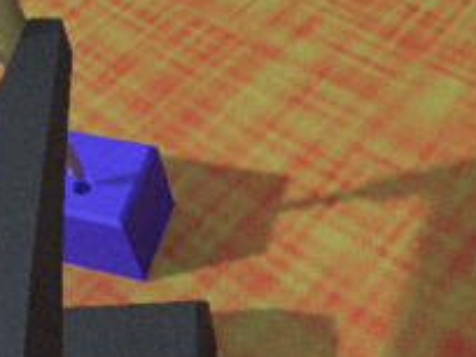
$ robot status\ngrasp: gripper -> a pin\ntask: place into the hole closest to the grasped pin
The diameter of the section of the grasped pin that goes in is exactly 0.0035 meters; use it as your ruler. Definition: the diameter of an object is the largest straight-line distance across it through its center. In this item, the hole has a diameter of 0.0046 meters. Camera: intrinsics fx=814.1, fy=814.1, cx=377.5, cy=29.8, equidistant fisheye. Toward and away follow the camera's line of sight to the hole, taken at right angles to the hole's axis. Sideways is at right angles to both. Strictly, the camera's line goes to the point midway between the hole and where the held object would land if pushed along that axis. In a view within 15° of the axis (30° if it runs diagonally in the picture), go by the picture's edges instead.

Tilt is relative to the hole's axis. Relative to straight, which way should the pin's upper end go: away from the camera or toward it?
Its upper end should go away from the camera.
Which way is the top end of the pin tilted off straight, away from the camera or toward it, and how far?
Toward the camera, 8 degrees
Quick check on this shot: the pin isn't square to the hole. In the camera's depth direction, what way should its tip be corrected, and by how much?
Toward the camera, 8°
